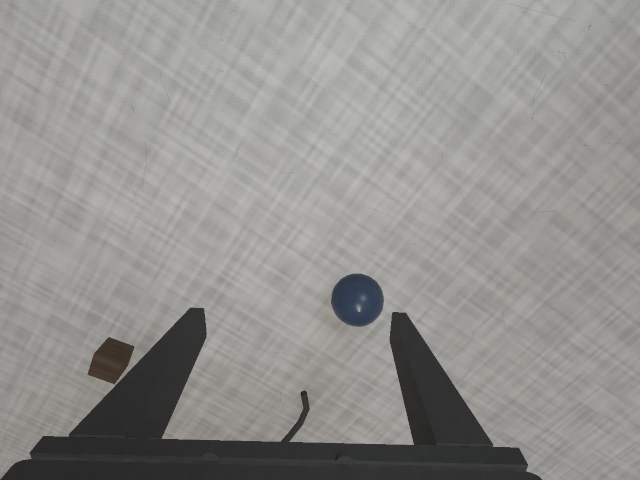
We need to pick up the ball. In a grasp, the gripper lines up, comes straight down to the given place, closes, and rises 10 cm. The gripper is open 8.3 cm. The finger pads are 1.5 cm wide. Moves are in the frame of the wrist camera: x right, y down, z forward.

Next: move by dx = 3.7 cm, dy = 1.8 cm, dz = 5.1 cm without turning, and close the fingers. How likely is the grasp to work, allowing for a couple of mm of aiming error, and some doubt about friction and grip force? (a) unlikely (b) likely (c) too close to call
a

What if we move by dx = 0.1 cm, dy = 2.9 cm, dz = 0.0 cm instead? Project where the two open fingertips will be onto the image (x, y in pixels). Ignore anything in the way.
(207, 385) and (392, 389)

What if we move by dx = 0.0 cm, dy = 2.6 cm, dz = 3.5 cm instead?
(225, 355) and (378, 358)

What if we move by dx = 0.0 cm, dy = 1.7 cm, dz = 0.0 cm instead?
(205, 358) and (390, 362)

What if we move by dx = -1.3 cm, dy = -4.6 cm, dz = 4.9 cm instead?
(208, 223) and (352, 226)

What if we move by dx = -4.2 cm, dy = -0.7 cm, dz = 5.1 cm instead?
(158, 290) and (301, 293)

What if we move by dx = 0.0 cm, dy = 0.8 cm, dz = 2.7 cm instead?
(221, 325) and (381, 329)

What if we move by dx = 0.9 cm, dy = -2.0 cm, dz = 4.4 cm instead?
(244, 269) and (392, 272)
